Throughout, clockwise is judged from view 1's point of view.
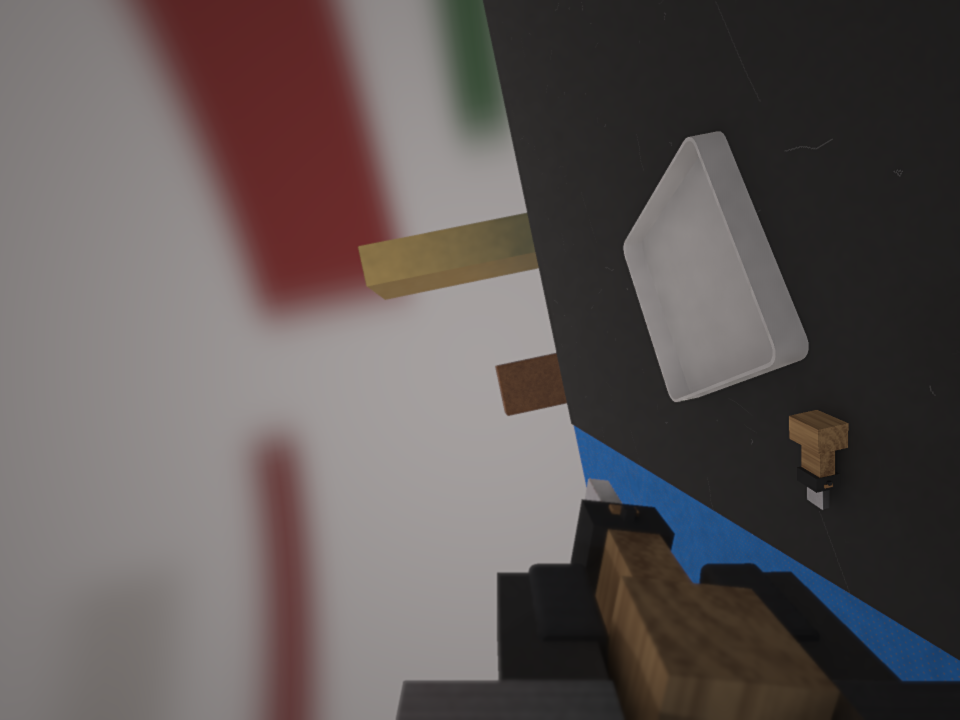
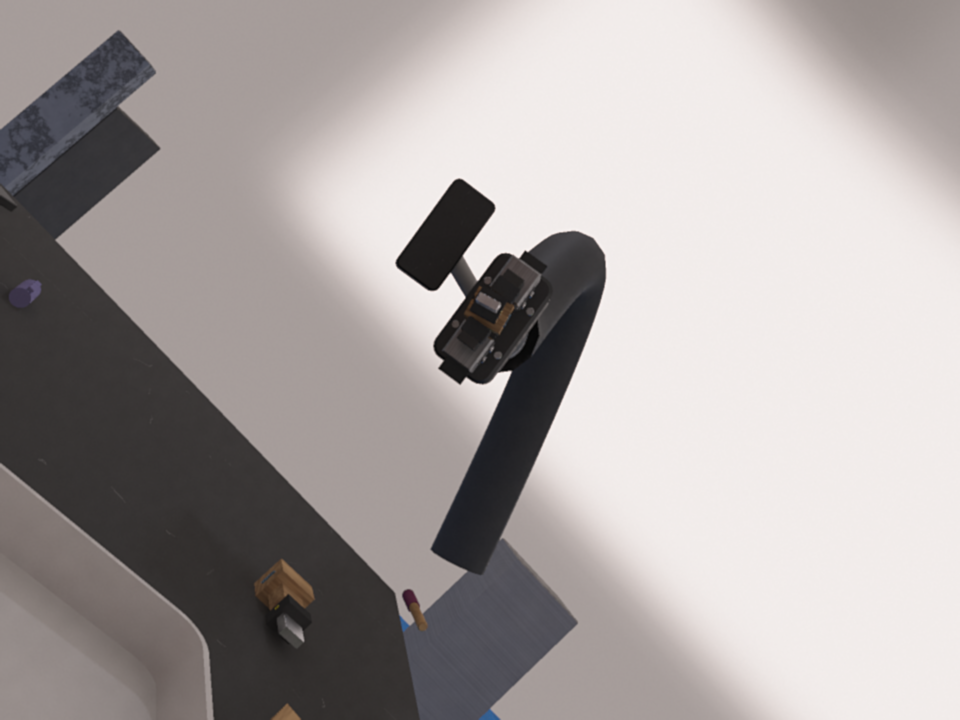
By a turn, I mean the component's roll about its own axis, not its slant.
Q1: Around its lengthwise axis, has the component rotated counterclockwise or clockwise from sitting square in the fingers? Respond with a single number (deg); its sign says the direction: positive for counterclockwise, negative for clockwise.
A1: -7
